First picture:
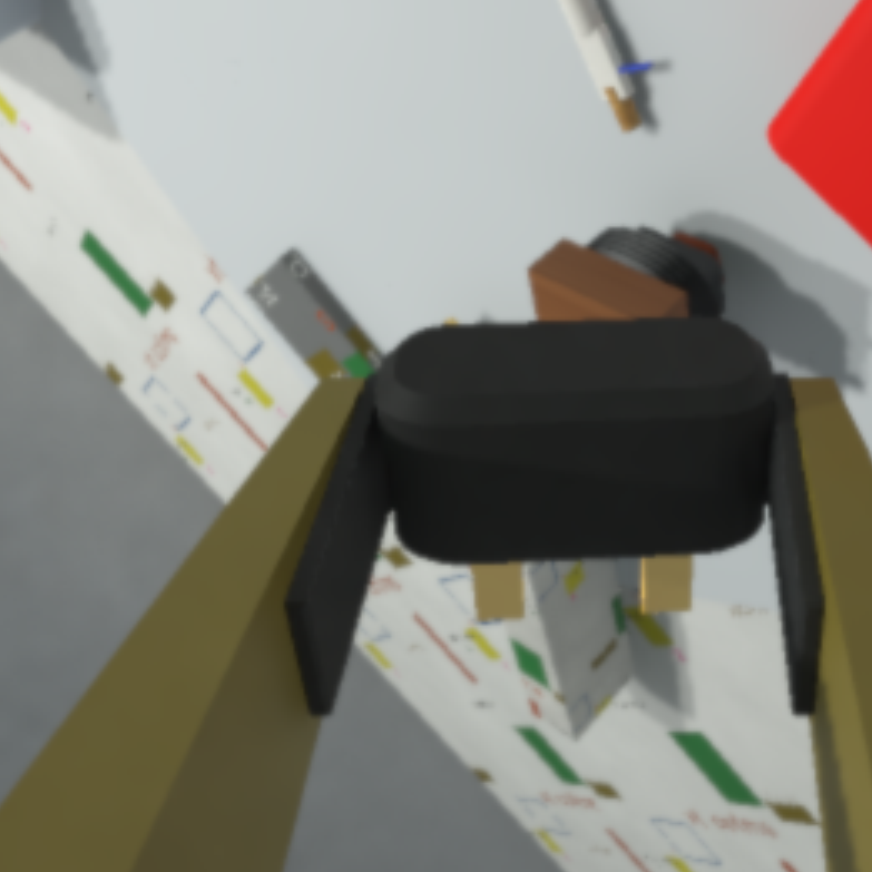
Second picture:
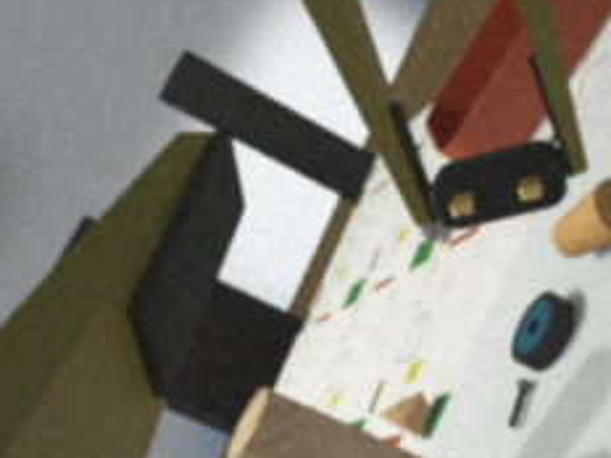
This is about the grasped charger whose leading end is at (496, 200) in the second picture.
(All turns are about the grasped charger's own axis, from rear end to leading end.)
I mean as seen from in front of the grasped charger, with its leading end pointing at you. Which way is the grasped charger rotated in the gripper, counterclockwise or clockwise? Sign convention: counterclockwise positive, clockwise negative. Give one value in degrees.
-4.9
